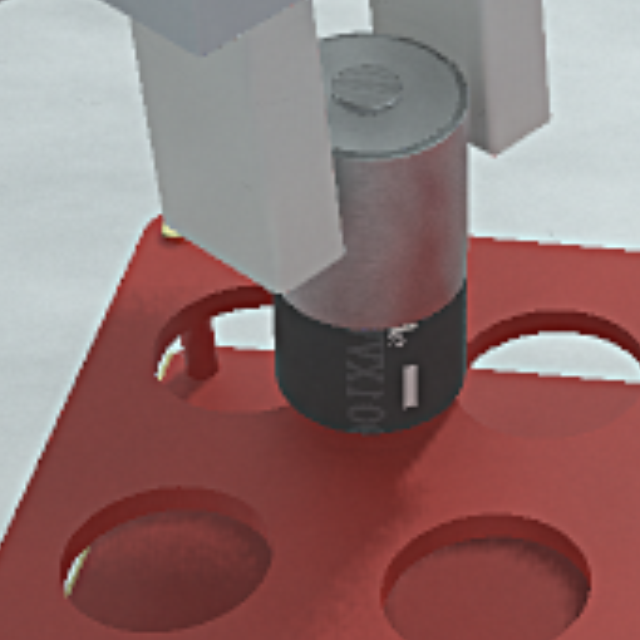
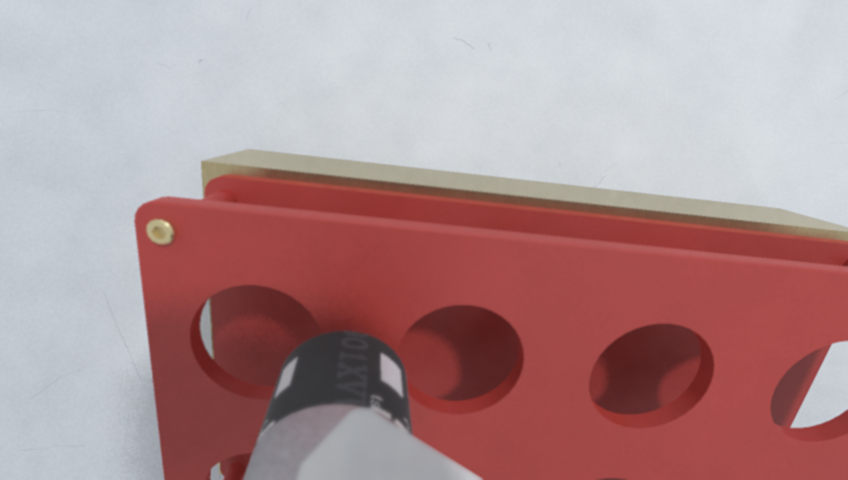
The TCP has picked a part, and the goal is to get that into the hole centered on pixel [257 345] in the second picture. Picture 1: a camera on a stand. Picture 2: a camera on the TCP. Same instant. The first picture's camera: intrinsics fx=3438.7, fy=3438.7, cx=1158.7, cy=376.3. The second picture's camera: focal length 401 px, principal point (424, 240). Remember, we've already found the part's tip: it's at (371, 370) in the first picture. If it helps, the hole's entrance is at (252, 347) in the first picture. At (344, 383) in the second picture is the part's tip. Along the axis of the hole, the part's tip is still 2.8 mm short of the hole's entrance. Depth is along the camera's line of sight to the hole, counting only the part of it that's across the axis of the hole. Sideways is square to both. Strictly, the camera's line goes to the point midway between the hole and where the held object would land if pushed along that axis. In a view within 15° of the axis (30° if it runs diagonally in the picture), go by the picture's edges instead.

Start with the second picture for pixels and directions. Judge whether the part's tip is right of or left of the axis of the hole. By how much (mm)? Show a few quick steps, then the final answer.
Tip at (344, 383), hole at (257, 345)
Gap along the axis ≈ 2.8 mm
Pushed straight in, it lands at (346, 375)
Its miss has a component of 93.2 px right
Scale that way ≈ 4.82 px/mm
Offset = 93.2 / 4.82 = 19.3 mm
Answer: 19.3 mm right
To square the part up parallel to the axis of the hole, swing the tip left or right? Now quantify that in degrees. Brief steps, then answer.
Tip at (344, 383)
10 mm back along its center line: (340, 420)
If it were straight, that would be at (335, 419)
The difference has a component of 5.2 px right
At about 5.4 px/mm, that's 5.2 / 5.4 = 1.0 mm
Its tail end leans asin(1.0 / 10) = 6° that way, so its tip points left
Answer: 6° right
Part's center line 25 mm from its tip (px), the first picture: (369, 236)
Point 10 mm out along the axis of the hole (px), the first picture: (243, 293)
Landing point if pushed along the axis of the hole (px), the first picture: (373, 384)
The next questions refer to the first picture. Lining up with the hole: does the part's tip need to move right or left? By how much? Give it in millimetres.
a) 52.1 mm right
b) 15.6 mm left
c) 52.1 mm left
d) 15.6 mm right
b
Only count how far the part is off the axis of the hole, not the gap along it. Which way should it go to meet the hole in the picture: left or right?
Left
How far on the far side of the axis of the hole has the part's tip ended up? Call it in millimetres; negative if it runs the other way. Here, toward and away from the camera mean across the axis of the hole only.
-11.4
